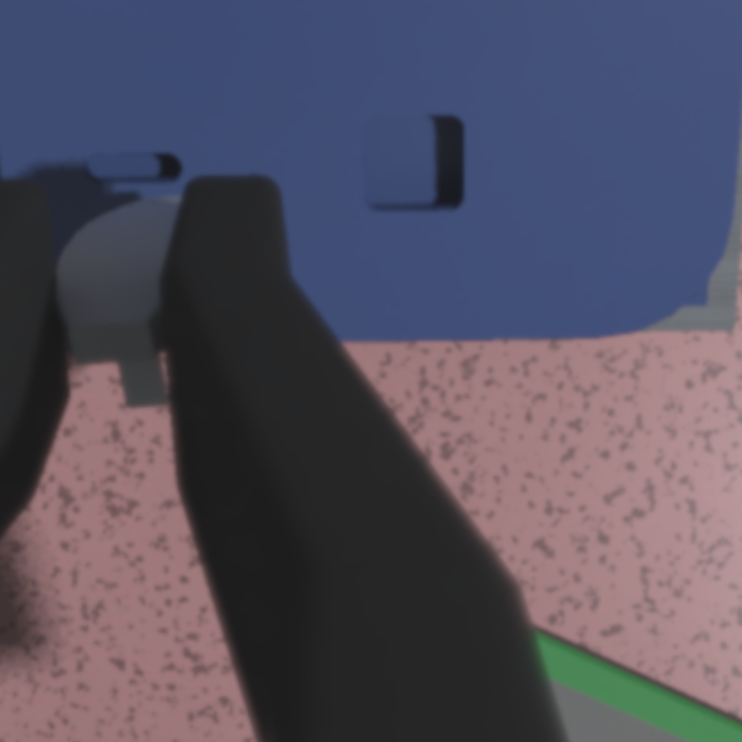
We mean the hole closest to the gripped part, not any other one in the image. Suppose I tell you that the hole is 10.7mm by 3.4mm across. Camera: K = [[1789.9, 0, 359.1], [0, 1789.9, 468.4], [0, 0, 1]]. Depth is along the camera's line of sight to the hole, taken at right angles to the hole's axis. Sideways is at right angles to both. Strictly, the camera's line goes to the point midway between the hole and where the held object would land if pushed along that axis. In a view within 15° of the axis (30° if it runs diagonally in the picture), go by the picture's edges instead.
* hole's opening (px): [133, 169]
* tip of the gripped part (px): [165, 201]
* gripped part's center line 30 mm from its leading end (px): [118, 324]
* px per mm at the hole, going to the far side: 8.4
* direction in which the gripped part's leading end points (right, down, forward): [0.05, -0.50, 0.86]
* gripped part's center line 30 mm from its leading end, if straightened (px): [126, 323]
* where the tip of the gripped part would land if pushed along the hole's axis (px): [176, 163]
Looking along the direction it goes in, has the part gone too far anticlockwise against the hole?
Yes
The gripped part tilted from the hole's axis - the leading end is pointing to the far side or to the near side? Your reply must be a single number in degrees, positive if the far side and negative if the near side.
-0.8
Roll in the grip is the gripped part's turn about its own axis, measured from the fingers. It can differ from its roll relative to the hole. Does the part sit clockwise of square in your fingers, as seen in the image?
No
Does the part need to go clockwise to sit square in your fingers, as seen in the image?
Yes
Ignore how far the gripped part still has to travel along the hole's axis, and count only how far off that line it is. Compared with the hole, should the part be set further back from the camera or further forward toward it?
Further back
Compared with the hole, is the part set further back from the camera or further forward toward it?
Further forward
